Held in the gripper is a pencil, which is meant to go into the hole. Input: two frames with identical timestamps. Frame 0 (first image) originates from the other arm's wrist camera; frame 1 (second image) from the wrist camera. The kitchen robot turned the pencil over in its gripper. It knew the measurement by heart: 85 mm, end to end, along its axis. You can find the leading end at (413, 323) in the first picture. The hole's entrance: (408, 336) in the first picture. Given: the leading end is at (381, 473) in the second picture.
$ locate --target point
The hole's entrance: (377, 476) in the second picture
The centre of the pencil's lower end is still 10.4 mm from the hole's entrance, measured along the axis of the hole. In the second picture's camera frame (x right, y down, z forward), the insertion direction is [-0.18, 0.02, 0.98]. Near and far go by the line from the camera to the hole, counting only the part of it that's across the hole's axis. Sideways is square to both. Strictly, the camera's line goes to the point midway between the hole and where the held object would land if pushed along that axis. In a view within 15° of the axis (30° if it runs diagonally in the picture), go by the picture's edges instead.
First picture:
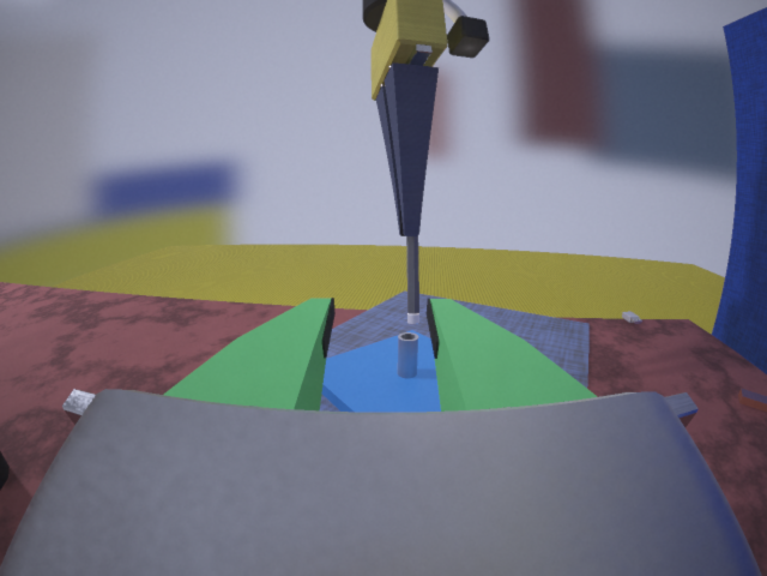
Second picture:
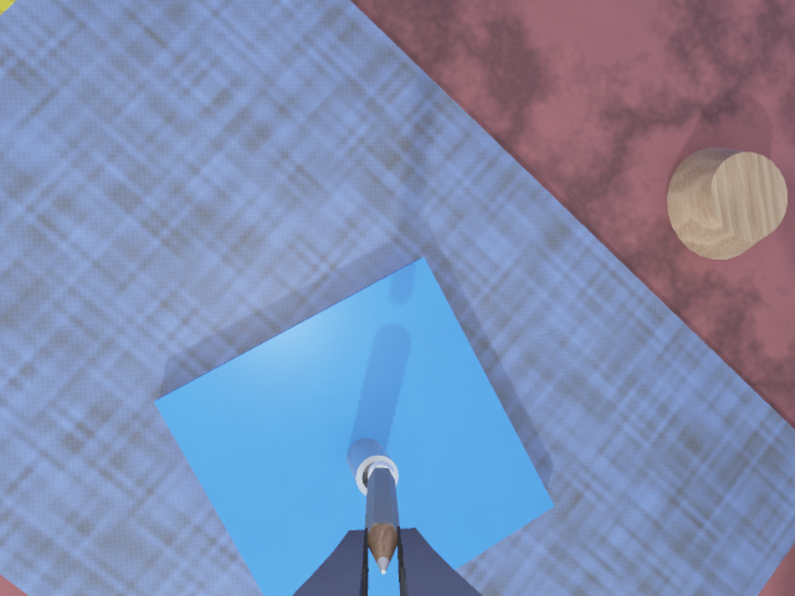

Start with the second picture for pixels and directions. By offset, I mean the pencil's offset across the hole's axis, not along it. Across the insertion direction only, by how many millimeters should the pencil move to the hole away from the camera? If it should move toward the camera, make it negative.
+3 mm

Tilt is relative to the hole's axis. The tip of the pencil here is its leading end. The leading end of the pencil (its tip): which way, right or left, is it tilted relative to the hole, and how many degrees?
Right, 7°

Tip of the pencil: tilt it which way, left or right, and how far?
7° to the left

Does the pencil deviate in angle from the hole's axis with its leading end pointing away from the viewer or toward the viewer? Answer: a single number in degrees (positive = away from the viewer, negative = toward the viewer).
5

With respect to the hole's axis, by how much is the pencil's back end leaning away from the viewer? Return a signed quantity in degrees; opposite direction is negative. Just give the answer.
-5
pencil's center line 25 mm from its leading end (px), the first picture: (413, 290)
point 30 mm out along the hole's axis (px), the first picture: (409, 299)
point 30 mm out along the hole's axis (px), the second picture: (391, 500)
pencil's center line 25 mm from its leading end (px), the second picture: (381, 493)
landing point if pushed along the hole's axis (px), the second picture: (376, 466)
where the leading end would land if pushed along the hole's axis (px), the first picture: (413, 336)
